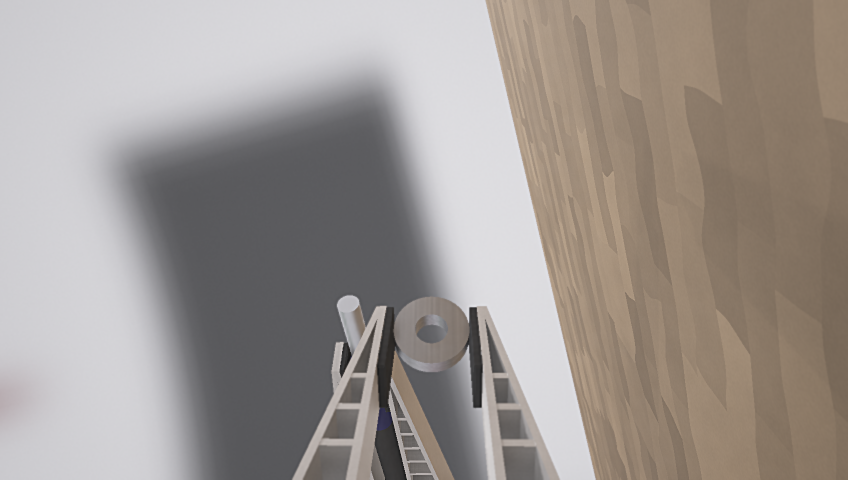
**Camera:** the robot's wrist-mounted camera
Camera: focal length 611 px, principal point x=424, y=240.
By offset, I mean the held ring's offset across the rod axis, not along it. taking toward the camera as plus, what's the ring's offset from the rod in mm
+27.1 mm

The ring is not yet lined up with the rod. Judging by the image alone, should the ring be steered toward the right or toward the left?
Toward the left

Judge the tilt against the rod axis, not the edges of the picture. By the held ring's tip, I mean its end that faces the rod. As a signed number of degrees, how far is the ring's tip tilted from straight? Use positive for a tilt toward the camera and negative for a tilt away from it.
-9°
